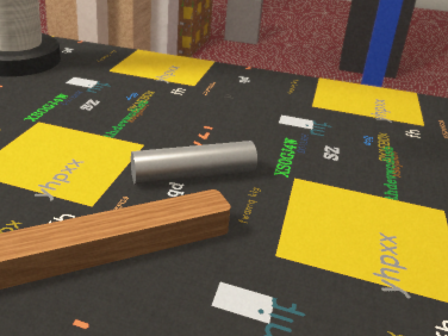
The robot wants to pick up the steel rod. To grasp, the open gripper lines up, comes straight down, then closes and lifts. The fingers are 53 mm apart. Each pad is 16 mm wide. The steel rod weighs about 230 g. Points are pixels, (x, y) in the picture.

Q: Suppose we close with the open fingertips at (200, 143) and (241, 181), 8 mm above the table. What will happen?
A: It's held firmly, and lifts cleanly.
